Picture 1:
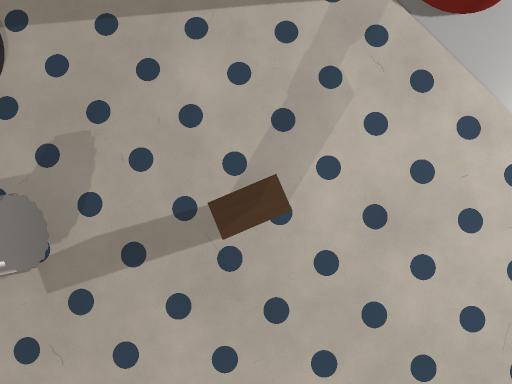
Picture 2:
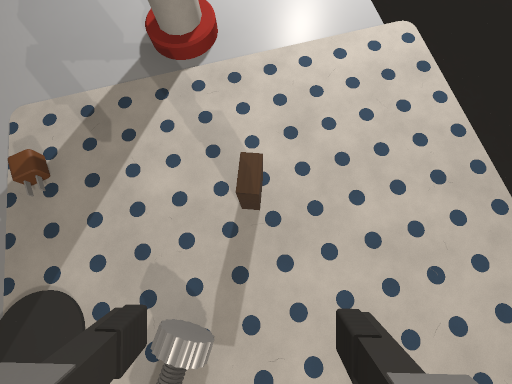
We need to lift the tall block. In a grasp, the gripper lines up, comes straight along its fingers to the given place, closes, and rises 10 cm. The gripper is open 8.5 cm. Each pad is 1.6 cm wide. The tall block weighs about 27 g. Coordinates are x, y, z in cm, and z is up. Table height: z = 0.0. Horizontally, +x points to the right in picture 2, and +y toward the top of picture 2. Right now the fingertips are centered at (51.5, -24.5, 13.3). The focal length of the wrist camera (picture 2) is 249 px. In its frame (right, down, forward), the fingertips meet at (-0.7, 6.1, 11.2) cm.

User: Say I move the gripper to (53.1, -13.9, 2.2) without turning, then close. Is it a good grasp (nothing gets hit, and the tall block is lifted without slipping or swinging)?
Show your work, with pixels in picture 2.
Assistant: Open fingertips: (224, 181) and (310, 181)
Their height above the table: 2.2 cm
Way in: clear.
The fingers overlap it by 4.4 cm from their tips.
Width at the pads: 1.9 cm
Once gripped, the pads press on it head-on.
Weight: about 27 g
Center of mass: (251, 184)
The pads can hold that.
Answer: Yes.

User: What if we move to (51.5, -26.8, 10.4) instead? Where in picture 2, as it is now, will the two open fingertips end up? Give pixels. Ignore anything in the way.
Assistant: (166, 358) and (324, 362)
